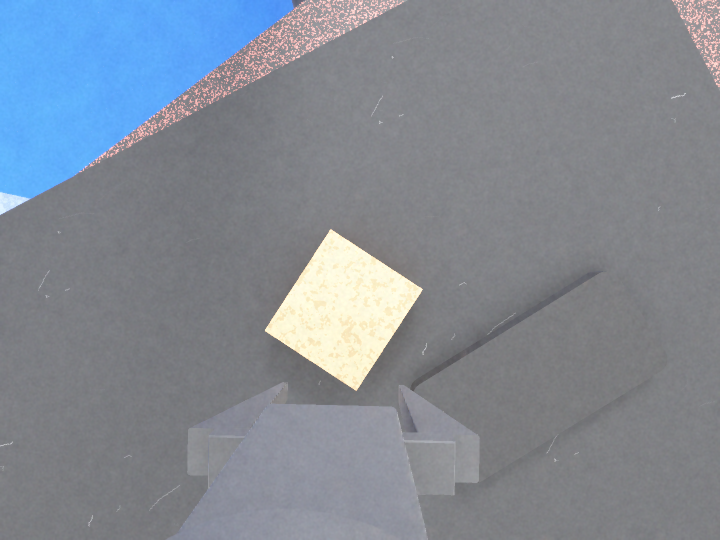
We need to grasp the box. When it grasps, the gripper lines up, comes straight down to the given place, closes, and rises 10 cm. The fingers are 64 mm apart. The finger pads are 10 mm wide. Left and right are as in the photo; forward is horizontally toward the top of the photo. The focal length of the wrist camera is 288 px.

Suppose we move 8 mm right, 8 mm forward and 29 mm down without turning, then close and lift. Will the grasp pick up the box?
No.

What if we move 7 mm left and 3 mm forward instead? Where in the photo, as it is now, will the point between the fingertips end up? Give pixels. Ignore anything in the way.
(331, 386)

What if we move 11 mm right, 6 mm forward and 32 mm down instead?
(361, 363)
